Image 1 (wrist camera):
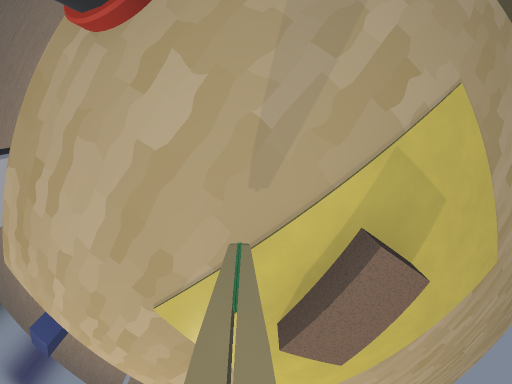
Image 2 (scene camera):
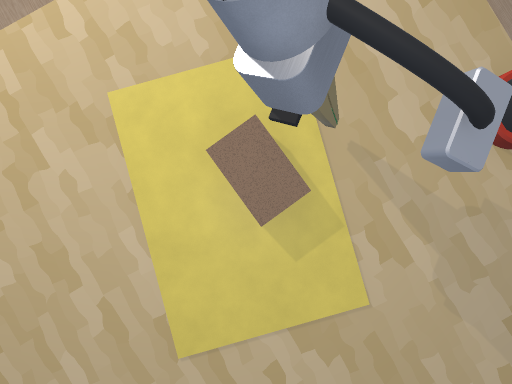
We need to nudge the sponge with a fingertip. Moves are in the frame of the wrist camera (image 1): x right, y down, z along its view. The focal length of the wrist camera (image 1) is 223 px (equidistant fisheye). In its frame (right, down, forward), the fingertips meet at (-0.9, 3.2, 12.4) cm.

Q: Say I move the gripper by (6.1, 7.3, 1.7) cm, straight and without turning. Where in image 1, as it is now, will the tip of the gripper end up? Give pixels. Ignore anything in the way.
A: (324, 329)

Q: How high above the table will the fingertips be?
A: 1.8 cm

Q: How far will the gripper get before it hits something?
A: About 5.6 cm
